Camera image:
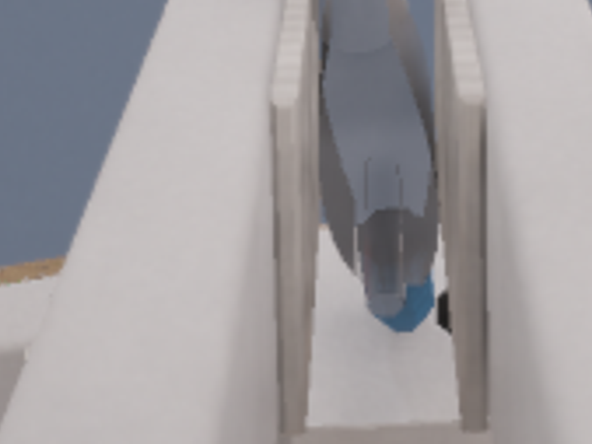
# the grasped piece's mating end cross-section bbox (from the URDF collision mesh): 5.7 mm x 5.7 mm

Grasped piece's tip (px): [403, 316]
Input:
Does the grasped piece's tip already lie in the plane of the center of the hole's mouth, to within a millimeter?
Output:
Yes
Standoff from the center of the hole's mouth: 1 mm
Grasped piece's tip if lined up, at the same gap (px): [473, 304]
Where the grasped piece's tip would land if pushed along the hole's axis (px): [404, 321]
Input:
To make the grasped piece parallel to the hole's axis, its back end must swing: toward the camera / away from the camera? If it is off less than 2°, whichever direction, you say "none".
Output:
none
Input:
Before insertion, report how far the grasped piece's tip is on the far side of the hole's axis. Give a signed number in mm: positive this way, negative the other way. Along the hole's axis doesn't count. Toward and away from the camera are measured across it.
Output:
-1
